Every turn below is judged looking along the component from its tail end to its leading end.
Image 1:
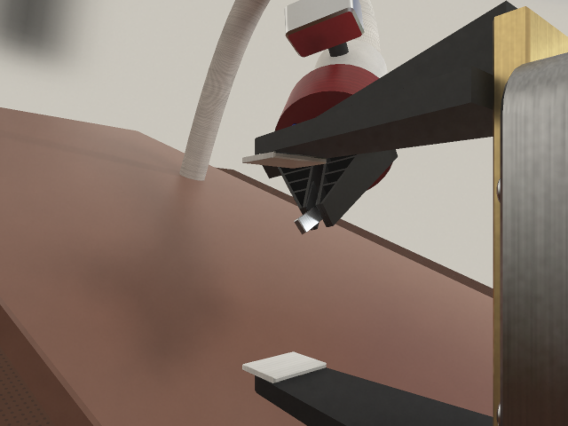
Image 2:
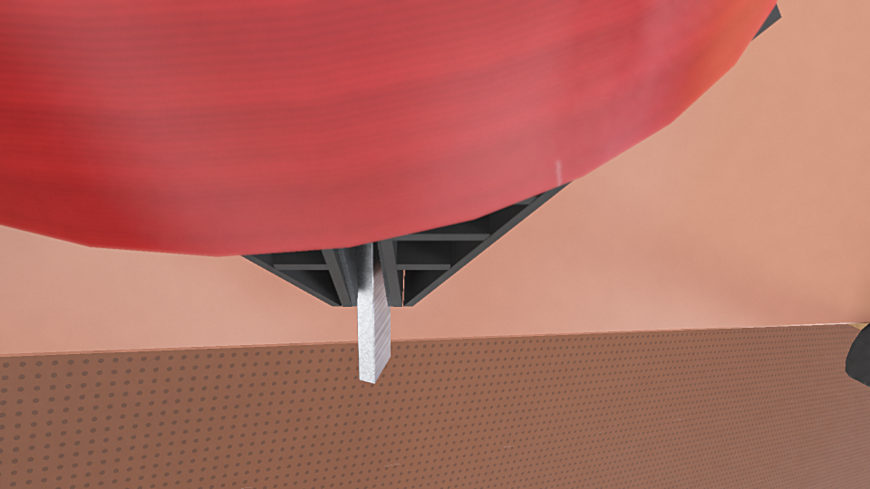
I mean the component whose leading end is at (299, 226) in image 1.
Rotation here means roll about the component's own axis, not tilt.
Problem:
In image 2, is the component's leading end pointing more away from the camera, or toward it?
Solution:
away
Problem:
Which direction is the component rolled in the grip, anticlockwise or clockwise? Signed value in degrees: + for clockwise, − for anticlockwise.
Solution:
17.6
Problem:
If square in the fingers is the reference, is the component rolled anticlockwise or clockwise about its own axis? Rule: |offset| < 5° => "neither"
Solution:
clockwise
